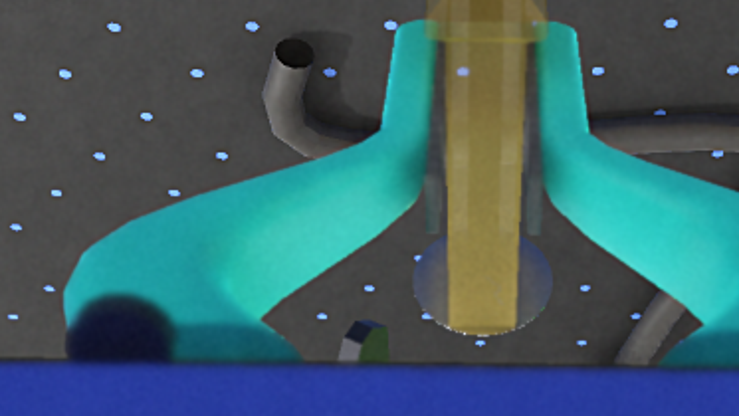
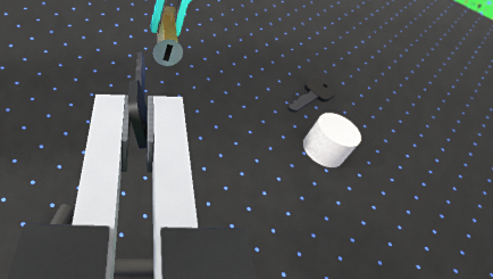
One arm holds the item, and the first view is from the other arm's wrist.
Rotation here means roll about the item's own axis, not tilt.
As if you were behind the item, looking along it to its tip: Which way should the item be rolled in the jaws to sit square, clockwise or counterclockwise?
clockwise
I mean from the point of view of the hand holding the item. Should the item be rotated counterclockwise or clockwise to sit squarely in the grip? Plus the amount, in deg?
clockwise, 14°
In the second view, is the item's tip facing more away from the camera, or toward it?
away
